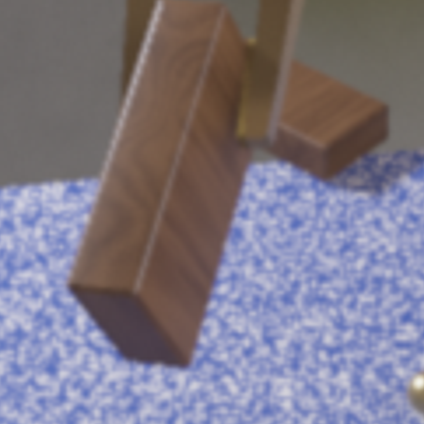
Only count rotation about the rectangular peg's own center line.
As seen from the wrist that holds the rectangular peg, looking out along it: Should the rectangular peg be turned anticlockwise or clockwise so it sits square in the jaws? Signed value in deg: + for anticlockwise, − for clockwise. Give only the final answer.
8
